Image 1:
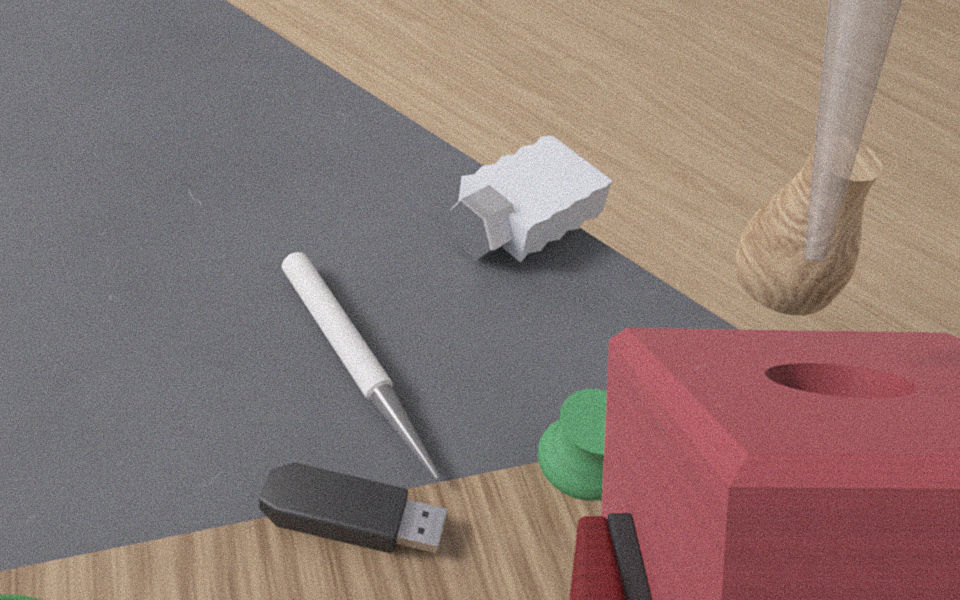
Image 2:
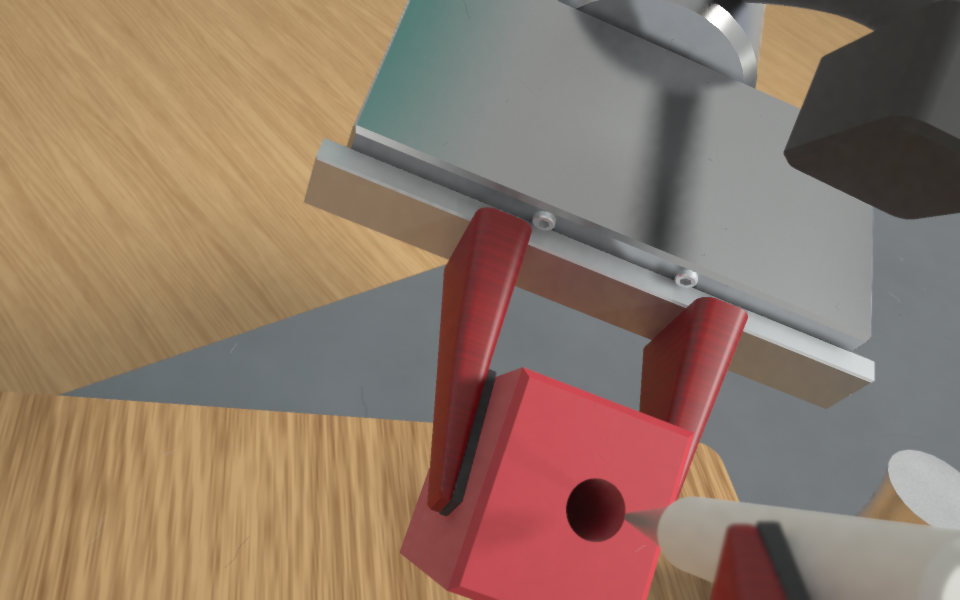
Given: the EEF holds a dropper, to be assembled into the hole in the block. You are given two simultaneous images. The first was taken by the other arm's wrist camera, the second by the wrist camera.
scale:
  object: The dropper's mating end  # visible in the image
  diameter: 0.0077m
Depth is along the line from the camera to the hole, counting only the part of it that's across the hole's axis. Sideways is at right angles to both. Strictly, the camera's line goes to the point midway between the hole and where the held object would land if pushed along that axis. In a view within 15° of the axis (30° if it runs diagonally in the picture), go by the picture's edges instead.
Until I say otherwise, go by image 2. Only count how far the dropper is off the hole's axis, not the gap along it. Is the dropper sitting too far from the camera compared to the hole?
Yes
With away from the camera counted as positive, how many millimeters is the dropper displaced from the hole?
3 mm
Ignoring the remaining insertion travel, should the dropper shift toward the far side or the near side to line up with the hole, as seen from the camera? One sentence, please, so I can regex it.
It should shift toward the near side.
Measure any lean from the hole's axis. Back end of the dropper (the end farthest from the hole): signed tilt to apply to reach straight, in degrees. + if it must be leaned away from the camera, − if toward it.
8°
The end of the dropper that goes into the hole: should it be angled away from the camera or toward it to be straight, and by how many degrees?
Toward the camera, 8°
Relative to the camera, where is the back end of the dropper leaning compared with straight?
Toward the camera
